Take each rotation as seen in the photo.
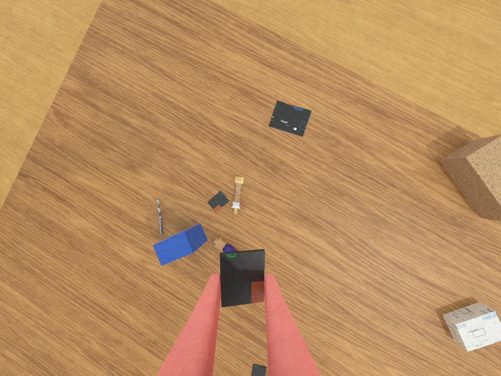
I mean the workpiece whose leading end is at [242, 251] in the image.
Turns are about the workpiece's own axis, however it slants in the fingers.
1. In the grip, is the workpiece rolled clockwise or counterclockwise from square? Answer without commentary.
counterclockwise
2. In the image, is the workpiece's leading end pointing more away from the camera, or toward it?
toward
